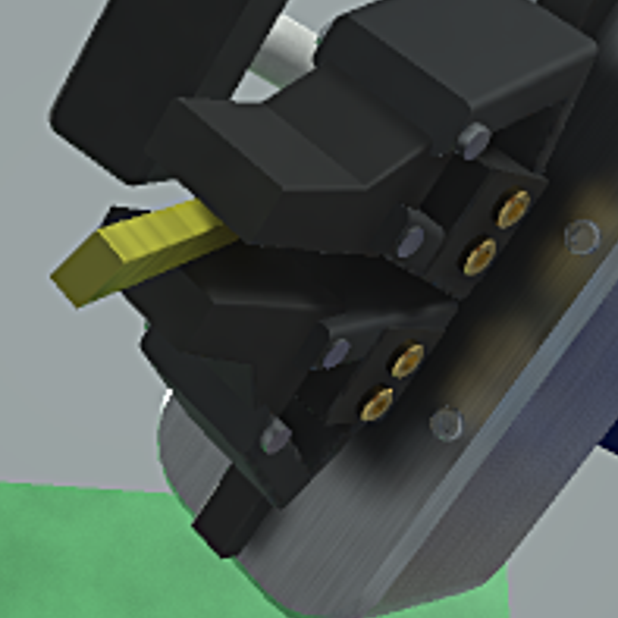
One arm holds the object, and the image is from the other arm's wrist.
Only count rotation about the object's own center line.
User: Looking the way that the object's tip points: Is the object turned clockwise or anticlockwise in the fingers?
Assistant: anticlockwise
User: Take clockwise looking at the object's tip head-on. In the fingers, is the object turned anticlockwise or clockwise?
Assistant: clockwise
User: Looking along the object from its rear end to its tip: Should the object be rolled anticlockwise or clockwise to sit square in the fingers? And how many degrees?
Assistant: 14.4 degrees clockwise
